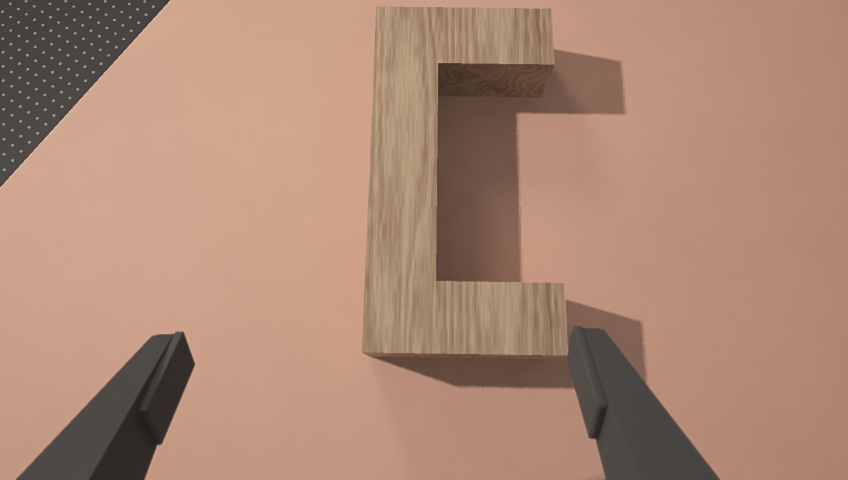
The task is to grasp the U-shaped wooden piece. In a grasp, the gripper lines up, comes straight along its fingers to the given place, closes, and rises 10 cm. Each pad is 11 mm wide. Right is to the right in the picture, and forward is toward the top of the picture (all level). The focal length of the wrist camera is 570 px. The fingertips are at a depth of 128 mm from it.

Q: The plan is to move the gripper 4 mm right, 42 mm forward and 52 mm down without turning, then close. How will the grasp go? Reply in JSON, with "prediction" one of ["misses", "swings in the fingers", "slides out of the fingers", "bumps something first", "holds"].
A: {"prediction": "misses"}

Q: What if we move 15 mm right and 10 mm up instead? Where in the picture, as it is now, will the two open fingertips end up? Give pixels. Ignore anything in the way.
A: (245, 344) and (653, 338)

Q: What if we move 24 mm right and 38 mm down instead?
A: (326, 356) and (620, 352)

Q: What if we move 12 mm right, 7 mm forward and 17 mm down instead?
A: (267, 322) and (598, 317)

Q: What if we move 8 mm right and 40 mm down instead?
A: (272, 356) and (562, 352)
